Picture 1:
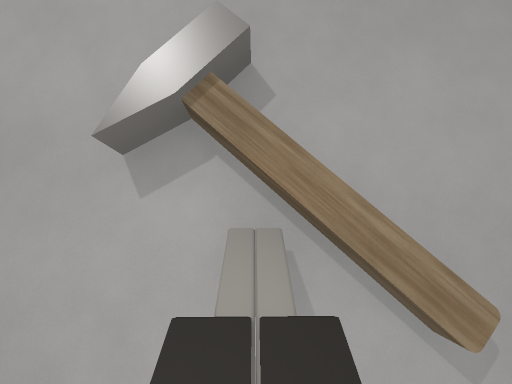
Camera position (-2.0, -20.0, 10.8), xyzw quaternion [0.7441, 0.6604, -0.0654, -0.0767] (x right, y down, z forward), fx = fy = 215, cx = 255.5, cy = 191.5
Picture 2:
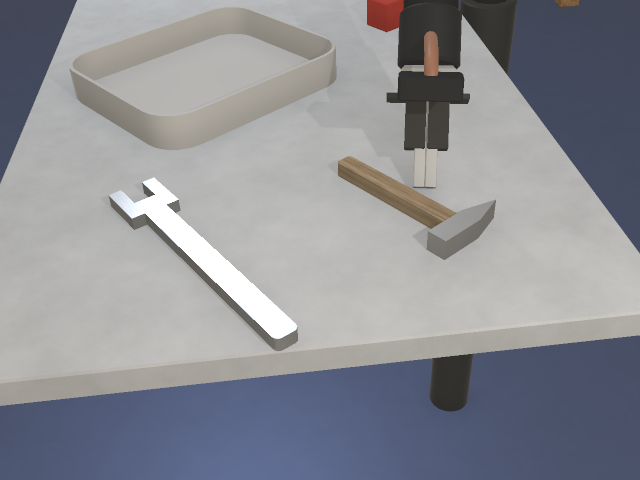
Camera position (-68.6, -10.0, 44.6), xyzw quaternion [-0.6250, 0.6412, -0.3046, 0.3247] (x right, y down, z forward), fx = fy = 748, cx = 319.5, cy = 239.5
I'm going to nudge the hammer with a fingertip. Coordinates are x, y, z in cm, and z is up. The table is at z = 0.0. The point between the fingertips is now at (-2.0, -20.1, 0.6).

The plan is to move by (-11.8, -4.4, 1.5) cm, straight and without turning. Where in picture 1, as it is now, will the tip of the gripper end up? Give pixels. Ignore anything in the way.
(139, 7)

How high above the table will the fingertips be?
2.1 cm

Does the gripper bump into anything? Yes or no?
Yes

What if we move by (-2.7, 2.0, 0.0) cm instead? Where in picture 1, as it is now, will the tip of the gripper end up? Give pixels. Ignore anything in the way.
(289, 176)
